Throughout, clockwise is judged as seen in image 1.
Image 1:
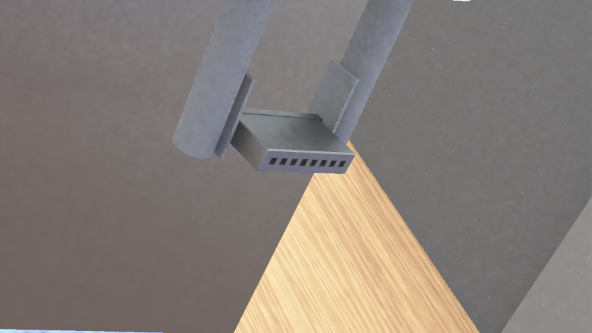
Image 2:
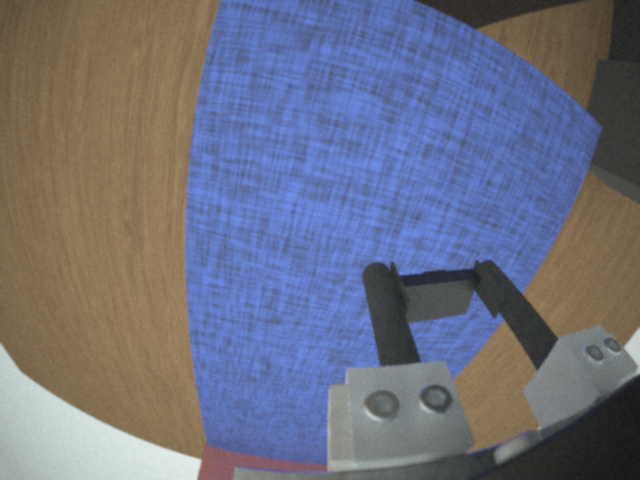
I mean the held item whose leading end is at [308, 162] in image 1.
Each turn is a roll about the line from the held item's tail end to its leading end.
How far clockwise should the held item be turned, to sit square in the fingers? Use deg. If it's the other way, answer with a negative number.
-6
